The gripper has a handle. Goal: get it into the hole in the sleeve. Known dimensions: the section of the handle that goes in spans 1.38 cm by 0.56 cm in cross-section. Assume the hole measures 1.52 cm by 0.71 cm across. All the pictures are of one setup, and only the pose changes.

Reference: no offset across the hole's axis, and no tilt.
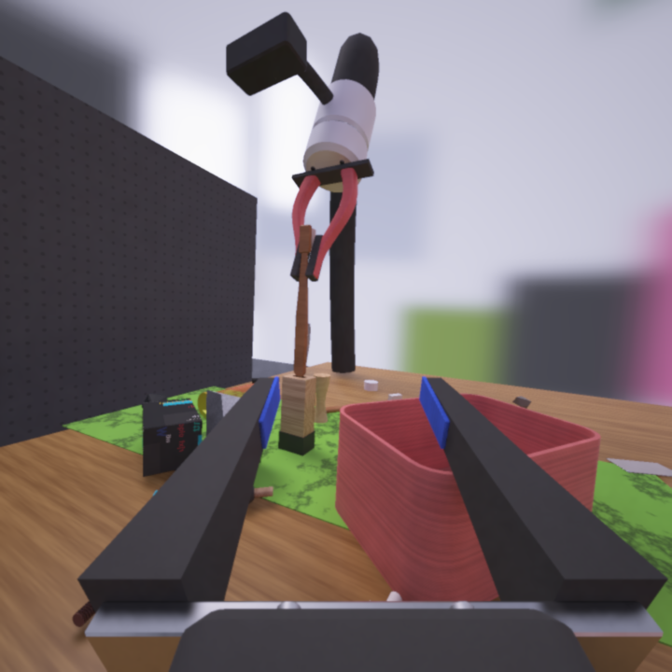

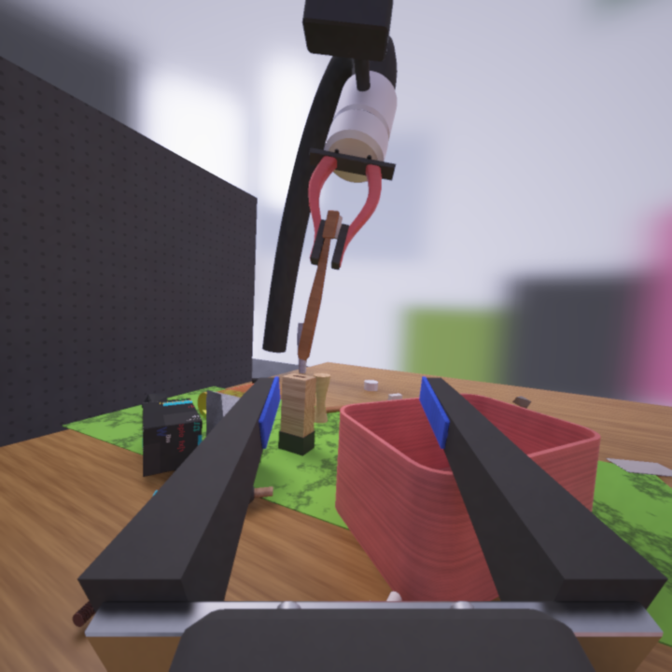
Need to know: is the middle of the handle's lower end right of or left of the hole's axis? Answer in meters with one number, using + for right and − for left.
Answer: 0.002
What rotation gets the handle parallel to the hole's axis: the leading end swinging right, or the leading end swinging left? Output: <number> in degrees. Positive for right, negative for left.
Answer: 9
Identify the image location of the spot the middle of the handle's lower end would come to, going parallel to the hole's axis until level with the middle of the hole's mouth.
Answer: [301, 376]

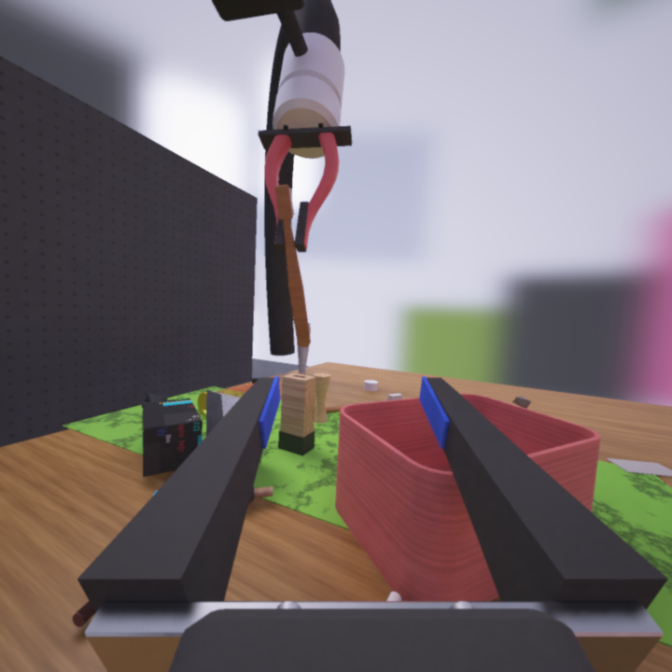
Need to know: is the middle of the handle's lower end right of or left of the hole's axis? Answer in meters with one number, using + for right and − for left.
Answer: 0.004
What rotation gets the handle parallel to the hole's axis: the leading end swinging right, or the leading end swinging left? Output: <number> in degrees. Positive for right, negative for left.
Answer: -10
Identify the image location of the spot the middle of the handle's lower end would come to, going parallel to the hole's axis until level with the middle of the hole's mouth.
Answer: [303, 375]

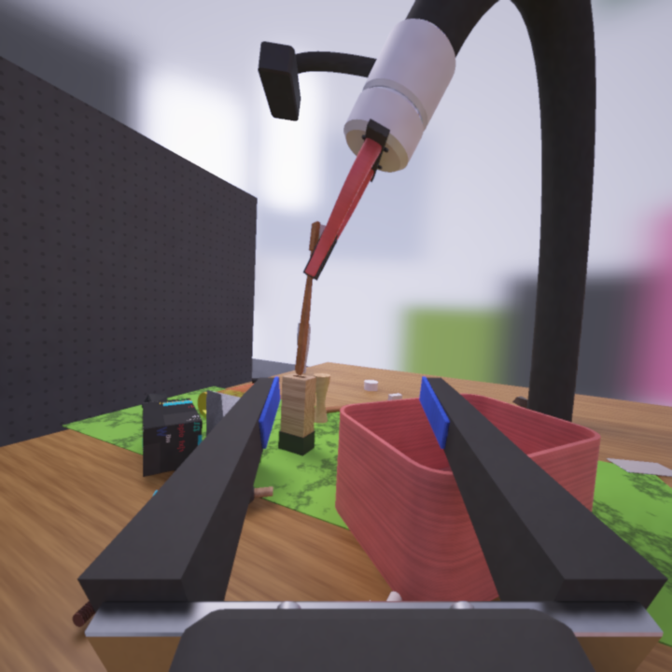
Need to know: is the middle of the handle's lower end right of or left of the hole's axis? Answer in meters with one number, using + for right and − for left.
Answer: -0.001
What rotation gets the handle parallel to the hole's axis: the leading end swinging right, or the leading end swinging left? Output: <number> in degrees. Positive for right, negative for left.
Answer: 4
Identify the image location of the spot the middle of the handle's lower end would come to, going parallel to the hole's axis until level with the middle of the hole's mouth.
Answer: [298, 376]

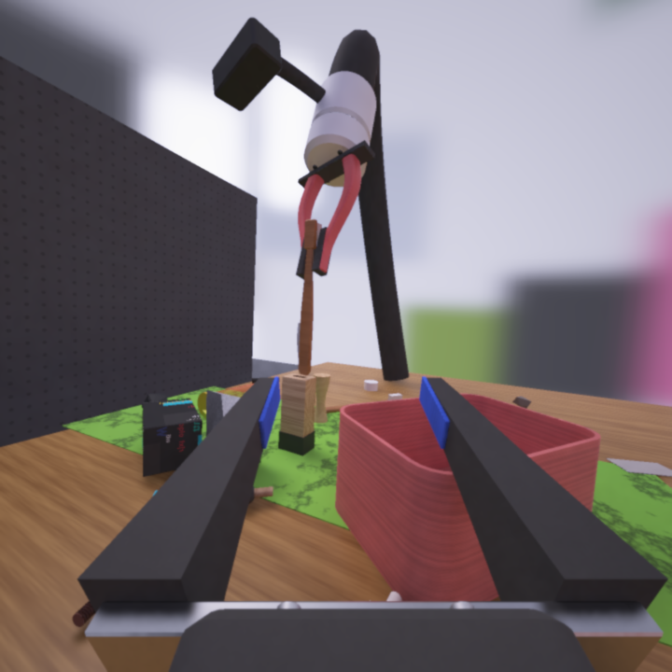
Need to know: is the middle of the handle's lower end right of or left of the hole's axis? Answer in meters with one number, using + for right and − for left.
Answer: 0.005
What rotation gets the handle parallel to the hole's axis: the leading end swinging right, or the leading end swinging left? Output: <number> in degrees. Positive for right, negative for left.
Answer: 0
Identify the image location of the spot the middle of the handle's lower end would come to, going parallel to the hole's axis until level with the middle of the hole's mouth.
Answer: [304, 377]

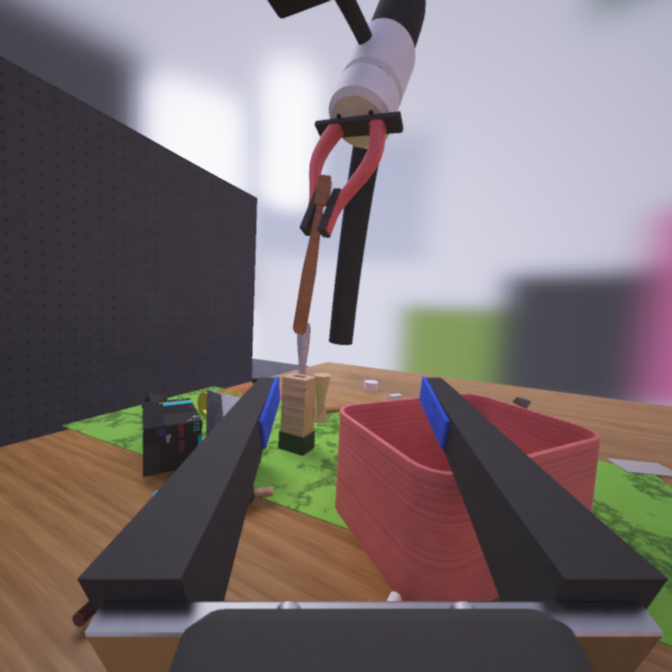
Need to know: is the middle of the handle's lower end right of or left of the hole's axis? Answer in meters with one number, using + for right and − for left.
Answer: -0.002
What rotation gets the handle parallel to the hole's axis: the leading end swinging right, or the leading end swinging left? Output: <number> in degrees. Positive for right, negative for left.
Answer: 7
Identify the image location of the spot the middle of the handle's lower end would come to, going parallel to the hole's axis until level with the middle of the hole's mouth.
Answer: [296, 377]
